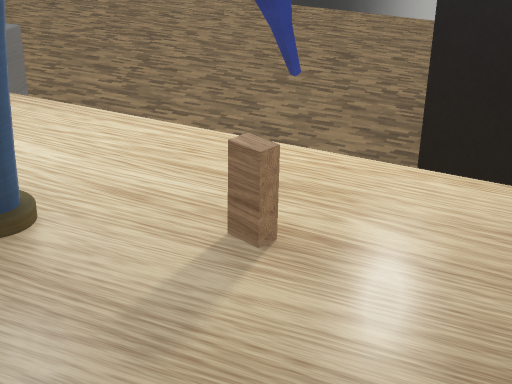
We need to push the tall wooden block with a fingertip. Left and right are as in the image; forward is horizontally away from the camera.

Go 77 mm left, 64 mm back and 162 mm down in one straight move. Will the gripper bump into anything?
Yes
